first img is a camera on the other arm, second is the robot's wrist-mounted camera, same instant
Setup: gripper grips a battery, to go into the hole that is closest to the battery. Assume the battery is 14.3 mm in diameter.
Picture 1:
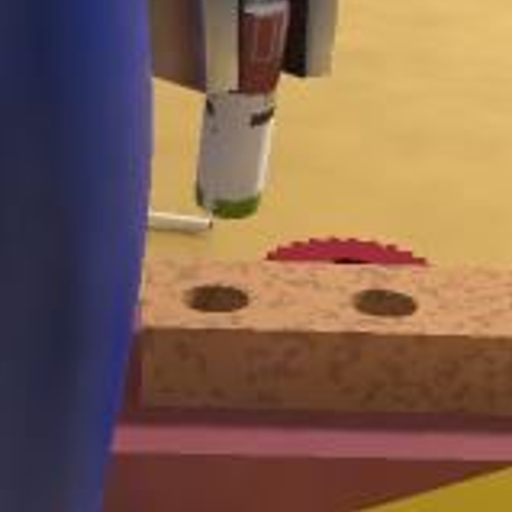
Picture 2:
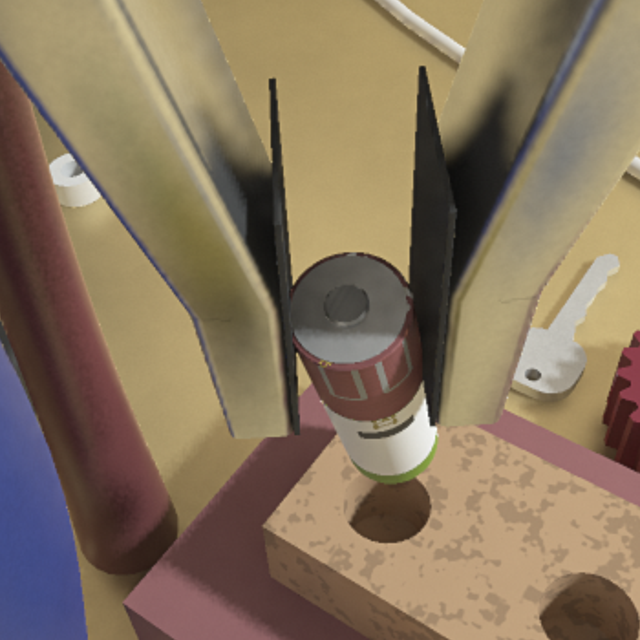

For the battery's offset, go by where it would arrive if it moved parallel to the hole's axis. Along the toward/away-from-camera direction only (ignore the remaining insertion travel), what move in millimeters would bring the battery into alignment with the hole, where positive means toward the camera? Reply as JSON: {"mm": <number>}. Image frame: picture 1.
{"mm": -2}
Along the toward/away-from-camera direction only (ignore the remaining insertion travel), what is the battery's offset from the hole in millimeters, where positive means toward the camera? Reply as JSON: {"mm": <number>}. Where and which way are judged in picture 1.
{"mm": 2}
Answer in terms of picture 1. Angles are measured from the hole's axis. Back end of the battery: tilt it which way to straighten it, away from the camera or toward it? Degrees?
Away from the camera, 19°
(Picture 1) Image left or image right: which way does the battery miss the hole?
Image right
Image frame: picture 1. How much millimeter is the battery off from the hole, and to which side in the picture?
2 mm to the right
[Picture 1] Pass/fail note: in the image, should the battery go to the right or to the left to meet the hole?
To the left
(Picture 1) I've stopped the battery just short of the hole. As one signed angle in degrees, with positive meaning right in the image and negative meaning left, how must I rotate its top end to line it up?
-5°
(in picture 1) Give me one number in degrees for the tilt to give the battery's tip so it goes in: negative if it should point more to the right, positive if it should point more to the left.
-5°
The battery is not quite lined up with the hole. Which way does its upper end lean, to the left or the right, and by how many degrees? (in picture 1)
To the right, 5°
